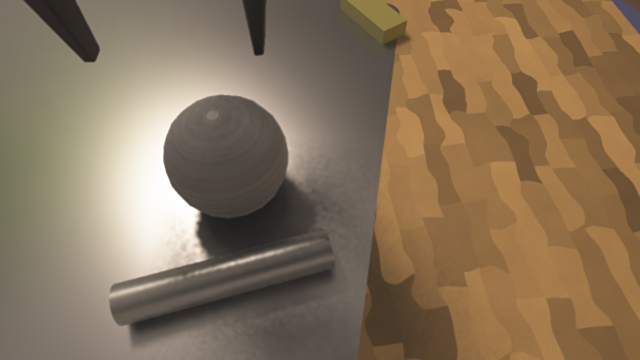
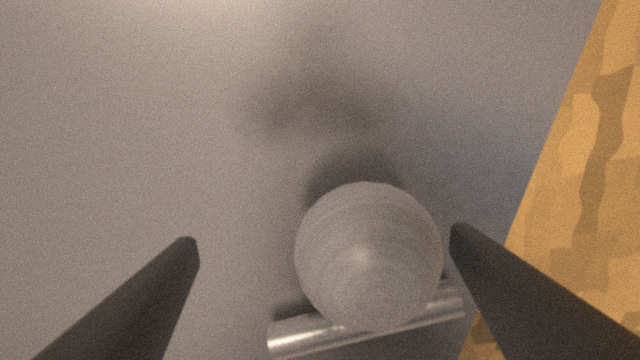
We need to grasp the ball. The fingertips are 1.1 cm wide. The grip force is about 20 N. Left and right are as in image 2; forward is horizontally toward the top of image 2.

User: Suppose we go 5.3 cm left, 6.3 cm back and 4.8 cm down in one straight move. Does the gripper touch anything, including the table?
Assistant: Yes.
